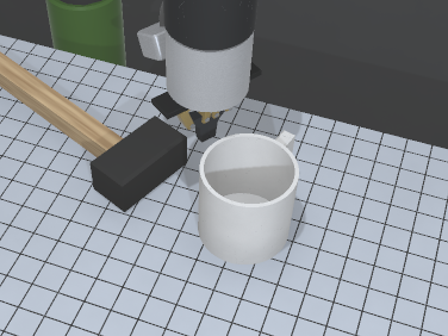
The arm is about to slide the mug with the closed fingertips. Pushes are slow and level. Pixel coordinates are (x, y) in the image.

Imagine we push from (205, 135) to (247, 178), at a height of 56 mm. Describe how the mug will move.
It slides along with almost no turn.
